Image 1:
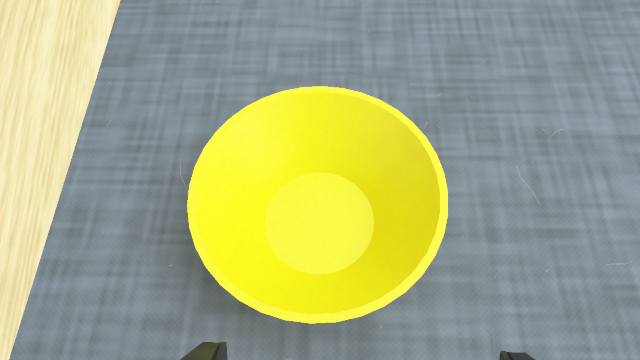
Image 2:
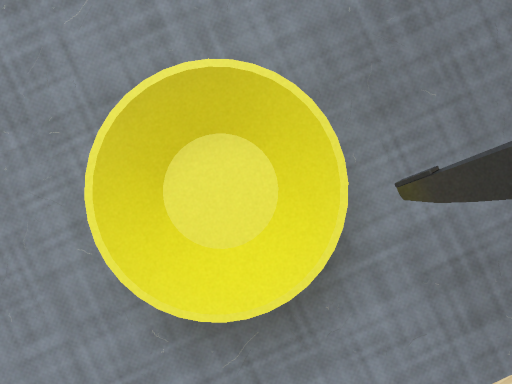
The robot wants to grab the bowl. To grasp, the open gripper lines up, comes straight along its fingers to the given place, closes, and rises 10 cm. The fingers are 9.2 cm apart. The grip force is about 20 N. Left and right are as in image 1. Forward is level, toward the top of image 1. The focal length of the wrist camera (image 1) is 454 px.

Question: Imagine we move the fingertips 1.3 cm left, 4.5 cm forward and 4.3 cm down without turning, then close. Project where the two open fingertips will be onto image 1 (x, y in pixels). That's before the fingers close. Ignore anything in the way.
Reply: (226, 261) and (422, 266)

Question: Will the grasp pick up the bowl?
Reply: No.

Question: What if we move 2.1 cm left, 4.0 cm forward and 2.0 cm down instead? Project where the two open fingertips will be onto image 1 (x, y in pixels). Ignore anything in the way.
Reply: (196, 256) and (414, 262)

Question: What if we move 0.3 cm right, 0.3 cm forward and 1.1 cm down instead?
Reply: (243, 344) and (496, 353)

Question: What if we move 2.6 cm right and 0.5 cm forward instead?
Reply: (302, 335) and (571, 344)
